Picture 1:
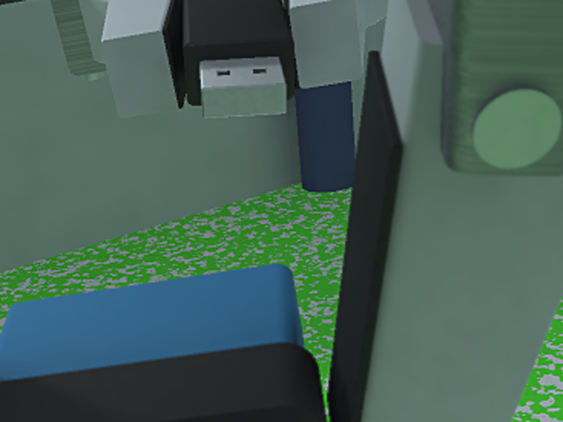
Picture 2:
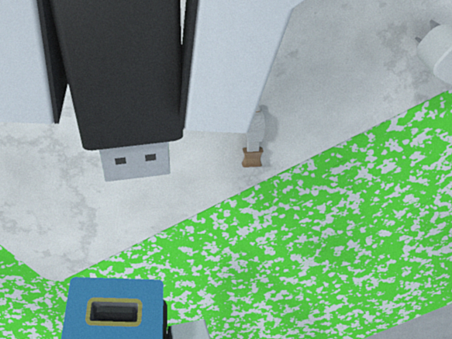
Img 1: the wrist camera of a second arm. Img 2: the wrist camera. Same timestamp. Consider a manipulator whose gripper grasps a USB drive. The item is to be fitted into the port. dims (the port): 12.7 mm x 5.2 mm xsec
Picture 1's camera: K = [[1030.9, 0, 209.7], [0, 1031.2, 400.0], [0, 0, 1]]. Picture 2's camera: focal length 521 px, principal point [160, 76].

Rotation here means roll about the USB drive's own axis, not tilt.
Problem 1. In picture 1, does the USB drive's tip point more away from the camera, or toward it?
Toward

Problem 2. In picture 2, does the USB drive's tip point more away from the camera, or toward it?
Away

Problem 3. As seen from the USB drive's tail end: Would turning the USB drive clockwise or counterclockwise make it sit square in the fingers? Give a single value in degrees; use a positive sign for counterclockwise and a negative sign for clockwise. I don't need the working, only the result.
-7.8
